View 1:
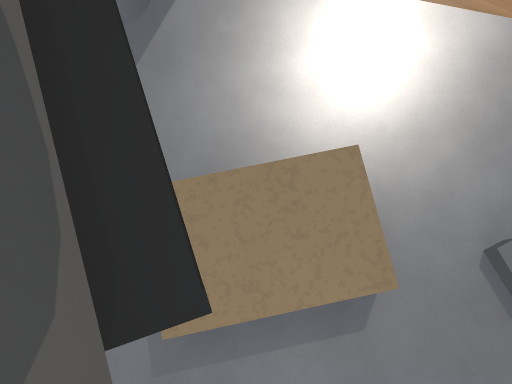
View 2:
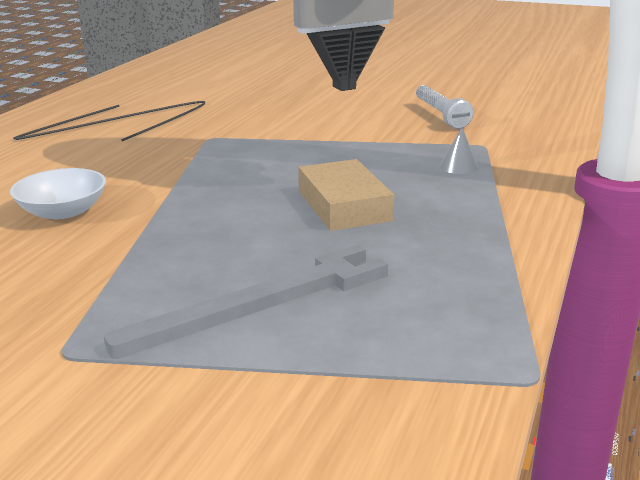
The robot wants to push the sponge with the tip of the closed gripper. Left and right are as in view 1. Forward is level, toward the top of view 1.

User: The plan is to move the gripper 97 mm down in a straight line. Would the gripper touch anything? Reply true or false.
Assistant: true
